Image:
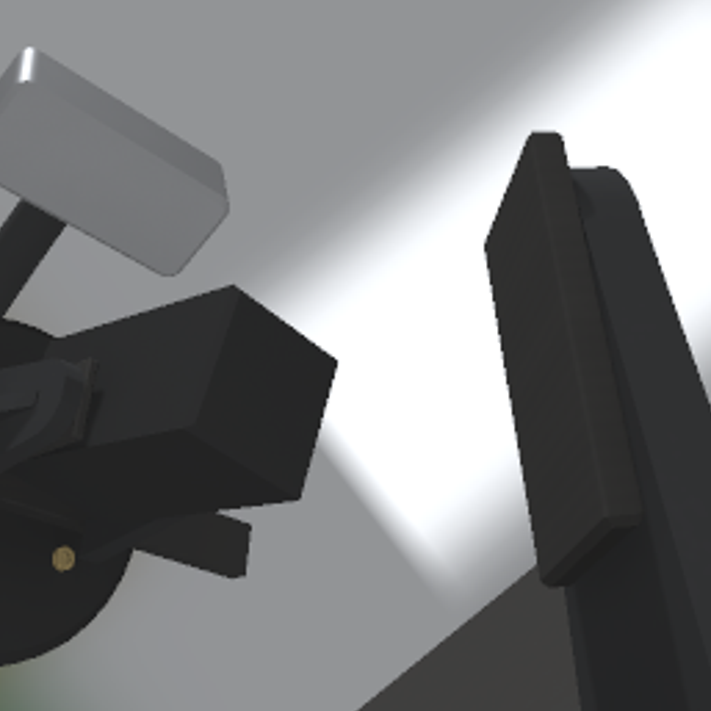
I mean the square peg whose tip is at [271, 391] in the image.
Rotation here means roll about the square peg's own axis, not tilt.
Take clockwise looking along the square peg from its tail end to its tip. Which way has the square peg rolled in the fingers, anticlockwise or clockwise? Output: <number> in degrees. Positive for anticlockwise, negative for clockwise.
9
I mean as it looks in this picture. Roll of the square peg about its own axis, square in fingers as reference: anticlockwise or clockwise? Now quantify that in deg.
9° clockwise
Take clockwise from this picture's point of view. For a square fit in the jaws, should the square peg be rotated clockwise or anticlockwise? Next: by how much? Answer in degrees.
9° anticlockwise
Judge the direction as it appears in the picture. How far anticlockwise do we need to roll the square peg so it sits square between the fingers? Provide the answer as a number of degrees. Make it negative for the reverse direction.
9
